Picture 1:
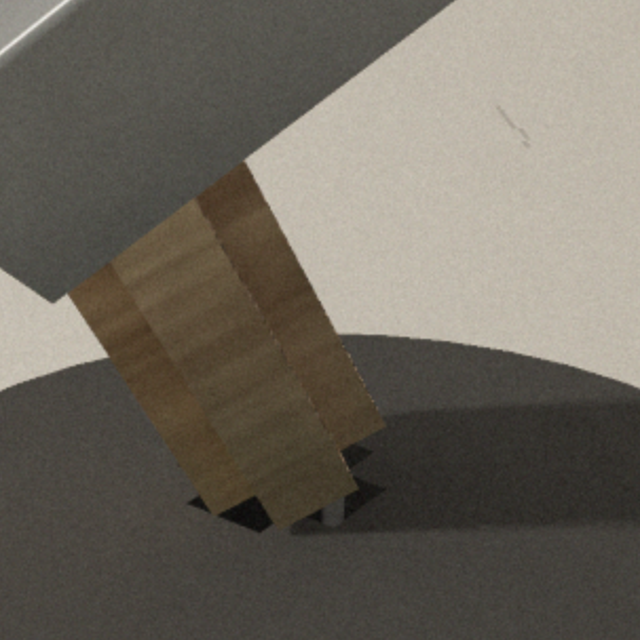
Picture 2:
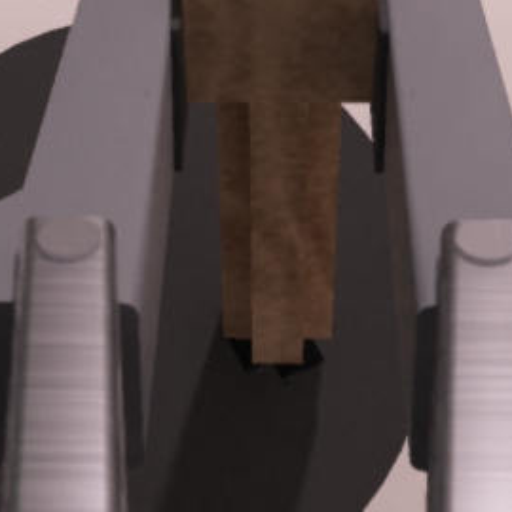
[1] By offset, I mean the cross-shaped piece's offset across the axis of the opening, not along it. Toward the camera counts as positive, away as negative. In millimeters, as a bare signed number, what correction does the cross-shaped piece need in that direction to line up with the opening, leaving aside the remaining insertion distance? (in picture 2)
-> -1.0

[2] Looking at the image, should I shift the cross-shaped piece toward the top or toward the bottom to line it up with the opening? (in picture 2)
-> Shift it toward the bottom of the image.

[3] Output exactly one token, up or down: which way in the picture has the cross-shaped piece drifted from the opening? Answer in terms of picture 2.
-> up

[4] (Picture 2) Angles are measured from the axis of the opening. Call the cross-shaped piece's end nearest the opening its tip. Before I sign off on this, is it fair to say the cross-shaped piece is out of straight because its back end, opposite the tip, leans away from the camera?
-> No

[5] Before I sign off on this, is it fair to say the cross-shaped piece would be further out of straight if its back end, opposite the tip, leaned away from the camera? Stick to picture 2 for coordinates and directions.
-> No

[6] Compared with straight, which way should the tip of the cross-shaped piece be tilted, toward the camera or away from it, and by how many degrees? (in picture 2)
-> Toward the camera, 3.2°

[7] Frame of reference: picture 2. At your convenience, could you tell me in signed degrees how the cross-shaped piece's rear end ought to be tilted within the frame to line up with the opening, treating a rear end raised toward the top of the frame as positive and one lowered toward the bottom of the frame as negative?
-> -31.2°

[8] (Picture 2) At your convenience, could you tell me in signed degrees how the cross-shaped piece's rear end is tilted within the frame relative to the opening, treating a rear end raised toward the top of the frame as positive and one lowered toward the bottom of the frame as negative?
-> +31.2°

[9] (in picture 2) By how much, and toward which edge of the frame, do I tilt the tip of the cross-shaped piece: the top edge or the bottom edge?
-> 31.2° toward the top edge
